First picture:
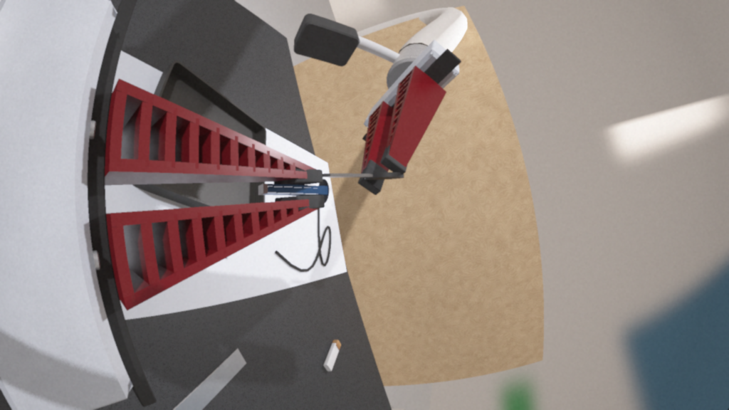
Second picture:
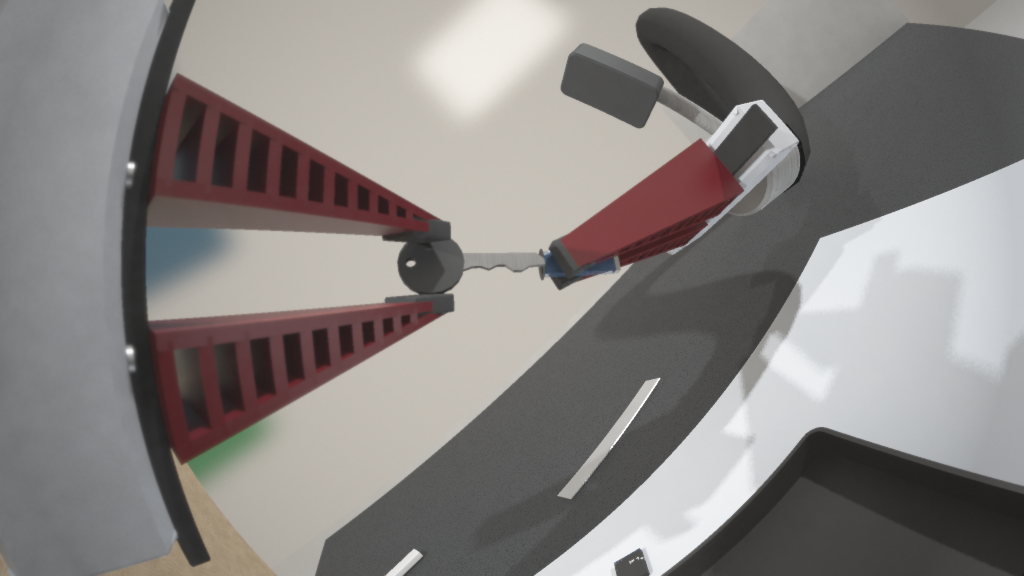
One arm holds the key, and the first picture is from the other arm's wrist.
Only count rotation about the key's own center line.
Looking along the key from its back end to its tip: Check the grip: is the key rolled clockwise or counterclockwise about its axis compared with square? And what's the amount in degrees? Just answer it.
Counterclockwise, 24.5°
